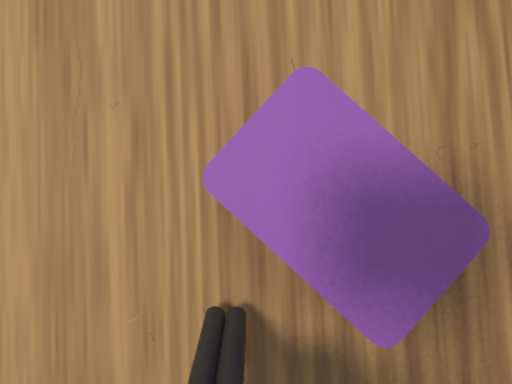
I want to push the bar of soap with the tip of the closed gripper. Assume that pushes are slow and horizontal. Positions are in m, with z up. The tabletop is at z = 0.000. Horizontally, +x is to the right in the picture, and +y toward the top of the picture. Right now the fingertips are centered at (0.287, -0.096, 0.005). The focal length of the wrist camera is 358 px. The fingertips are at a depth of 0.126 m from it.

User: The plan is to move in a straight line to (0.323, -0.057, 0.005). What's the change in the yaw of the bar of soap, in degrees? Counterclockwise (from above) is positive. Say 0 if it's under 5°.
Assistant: 0

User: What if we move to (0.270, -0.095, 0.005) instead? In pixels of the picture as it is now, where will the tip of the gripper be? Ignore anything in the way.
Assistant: (176, 317)

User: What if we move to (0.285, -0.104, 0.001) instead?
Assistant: (221, 342)

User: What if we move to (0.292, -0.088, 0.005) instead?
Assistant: (240, 298)

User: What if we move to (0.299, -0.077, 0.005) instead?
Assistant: (259, 268)
